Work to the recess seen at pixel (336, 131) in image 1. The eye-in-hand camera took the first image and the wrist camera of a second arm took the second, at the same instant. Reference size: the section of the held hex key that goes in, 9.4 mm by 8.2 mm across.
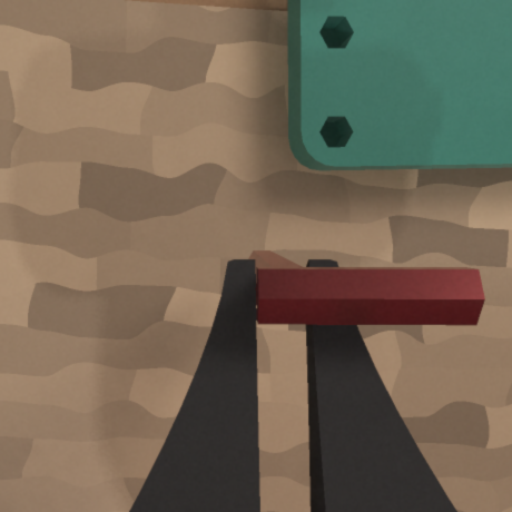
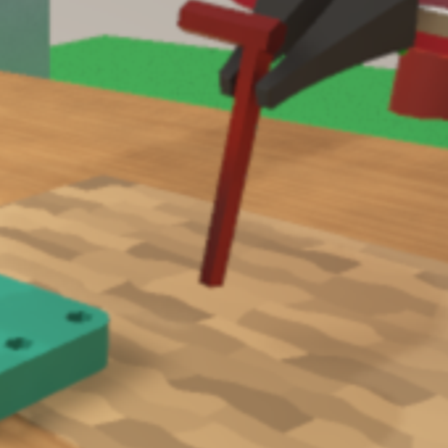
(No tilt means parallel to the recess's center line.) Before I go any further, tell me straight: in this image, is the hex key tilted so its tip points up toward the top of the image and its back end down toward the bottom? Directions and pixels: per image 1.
No
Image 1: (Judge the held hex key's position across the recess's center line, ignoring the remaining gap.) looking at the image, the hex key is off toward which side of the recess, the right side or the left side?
the left side
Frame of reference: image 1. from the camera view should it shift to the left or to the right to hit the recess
to the right
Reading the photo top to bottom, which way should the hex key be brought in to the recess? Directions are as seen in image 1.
Toward the top
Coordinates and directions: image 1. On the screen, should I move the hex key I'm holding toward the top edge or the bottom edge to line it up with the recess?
top
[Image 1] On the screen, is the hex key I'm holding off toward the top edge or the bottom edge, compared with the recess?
bottom
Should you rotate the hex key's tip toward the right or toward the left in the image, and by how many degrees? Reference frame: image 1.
Toward the left, 7°
